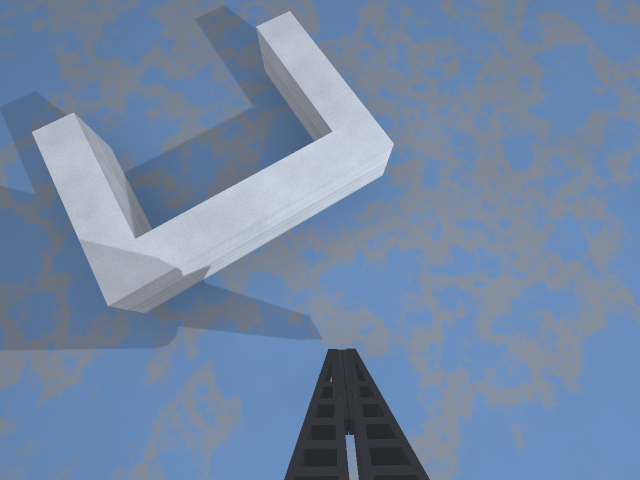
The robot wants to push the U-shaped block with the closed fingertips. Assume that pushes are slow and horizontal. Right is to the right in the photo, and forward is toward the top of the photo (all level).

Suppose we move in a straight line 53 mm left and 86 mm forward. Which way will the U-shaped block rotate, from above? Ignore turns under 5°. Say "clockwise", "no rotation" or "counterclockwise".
no rotation

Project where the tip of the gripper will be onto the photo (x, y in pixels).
(242, 191)

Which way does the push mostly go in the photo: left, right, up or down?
up

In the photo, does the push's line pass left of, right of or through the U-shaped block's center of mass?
Through it
